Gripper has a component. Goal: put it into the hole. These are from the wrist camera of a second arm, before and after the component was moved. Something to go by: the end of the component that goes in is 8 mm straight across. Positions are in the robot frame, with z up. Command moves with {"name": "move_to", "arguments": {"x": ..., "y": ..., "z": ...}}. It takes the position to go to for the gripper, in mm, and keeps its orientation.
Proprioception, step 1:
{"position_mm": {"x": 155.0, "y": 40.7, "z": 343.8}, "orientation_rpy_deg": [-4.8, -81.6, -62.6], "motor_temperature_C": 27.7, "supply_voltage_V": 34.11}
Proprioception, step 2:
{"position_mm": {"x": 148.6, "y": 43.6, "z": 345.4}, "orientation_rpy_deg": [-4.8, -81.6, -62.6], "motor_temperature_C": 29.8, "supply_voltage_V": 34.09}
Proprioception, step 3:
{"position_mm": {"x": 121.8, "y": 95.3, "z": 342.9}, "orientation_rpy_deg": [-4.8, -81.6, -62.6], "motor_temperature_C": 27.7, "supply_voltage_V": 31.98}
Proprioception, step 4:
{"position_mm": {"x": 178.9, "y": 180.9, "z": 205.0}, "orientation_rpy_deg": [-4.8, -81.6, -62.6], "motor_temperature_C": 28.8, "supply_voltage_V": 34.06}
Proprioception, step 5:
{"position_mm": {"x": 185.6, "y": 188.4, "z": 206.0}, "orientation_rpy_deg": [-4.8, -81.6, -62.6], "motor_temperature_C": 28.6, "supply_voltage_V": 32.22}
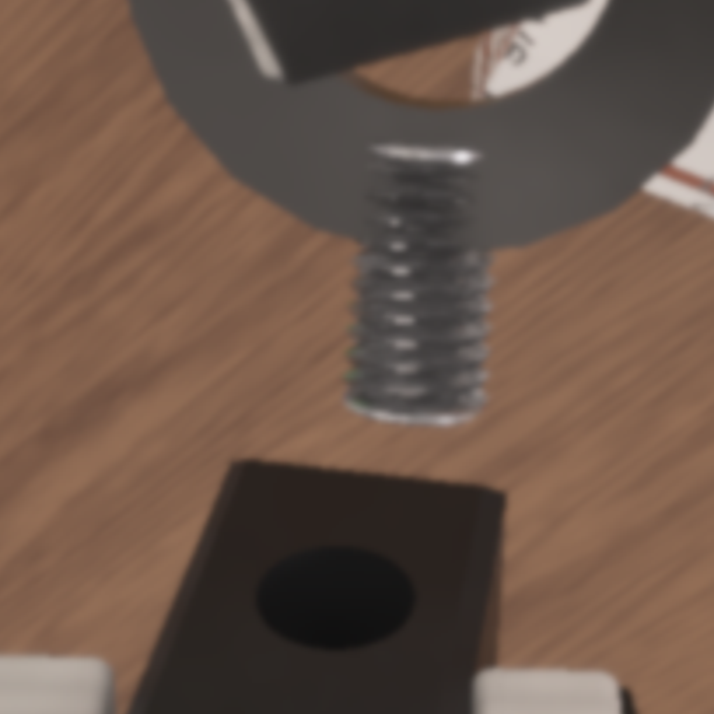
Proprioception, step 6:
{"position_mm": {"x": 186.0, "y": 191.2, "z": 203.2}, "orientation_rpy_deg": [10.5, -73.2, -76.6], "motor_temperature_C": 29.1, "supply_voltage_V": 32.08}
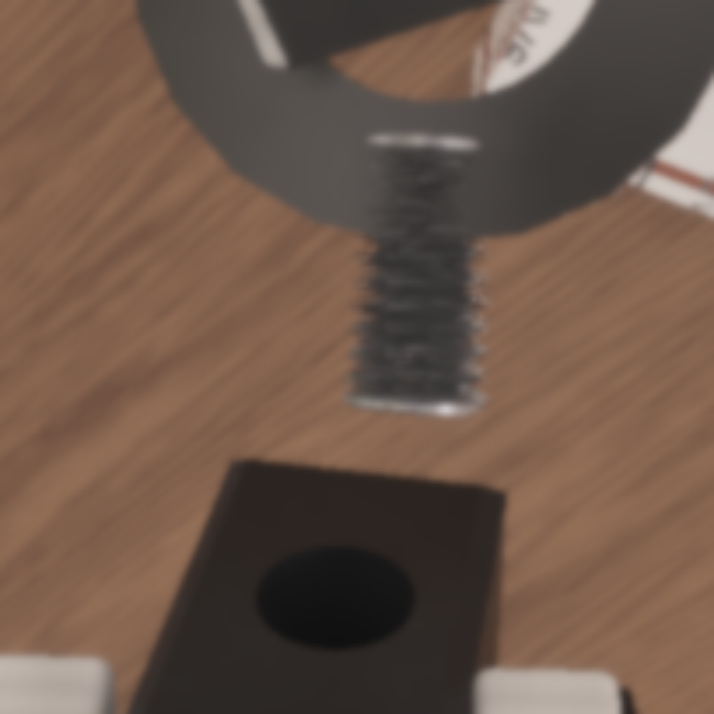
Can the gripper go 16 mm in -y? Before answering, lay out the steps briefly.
Now at {"x": 186.0, "y": 191.2, "z": 203.2}
Move by {"x": 0.0, "y": -16.0, "z": 0.0}
x: 186.0 + 0.0 = 186.0
y: 191.2 - 16.0 = 175.2
z: 203.2 + 0.0 = 203.2
=> {"name": "move_to", "arguments": {"x": 186.0, "y": 175.2, "z": 203.2}}

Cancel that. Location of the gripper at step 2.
{"x": 148.6, "y": 43.6, "z": 345.4}
